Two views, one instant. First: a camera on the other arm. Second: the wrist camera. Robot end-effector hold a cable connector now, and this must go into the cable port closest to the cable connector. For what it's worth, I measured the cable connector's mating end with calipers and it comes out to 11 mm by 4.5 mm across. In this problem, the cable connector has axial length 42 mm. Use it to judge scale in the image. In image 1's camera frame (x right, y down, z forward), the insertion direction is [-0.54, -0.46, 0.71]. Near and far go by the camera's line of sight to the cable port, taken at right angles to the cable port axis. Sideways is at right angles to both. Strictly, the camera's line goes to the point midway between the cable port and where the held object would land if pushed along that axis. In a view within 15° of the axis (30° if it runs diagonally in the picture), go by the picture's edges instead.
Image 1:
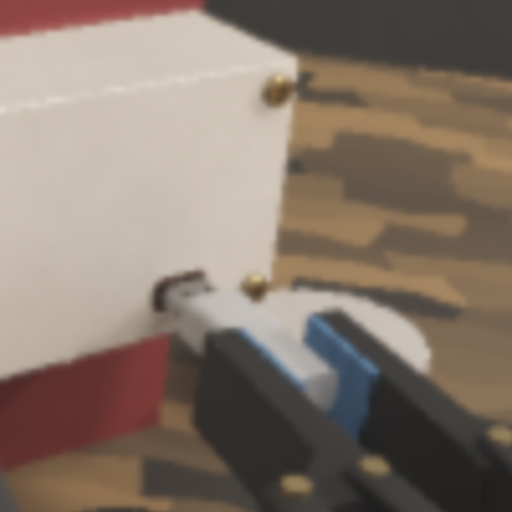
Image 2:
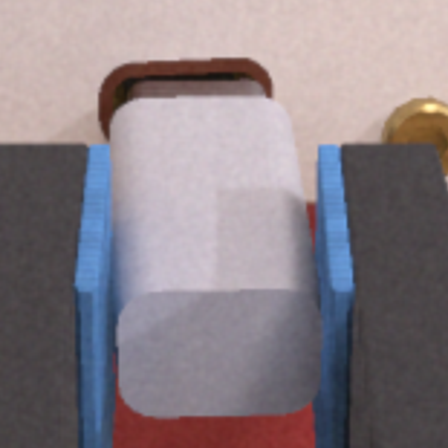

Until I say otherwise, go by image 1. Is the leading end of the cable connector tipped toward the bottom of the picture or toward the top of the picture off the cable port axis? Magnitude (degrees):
up, 5 deg
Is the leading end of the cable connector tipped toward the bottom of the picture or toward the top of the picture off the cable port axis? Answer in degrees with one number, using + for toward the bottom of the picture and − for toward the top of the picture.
-5
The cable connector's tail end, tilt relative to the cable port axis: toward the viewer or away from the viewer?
toward
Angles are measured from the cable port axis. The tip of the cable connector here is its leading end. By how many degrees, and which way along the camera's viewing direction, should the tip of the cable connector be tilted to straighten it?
2° toward the camera
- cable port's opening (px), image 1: [178, 290]
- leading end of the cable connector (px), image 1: [183, 291]
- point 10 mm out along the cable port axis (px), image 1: [210, 311]
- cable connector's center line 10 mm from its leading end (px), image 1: [211, 315]
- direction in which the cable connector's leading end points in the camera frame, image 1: [-0.46, -0.51, 0.73]
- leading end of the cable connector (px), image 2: [196, 106]
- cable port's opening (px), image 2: [186, 104]
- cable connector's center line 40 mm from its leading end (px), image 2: [218, 342]
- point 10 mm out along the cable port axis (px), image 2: [202, 149]
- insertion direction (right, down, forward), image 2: [-0.13, -0.41, 0.90]
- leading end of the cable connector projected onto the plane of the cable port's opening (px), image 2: [195, 103]
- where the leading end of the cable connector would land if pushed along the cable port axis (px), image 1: [181, 289]
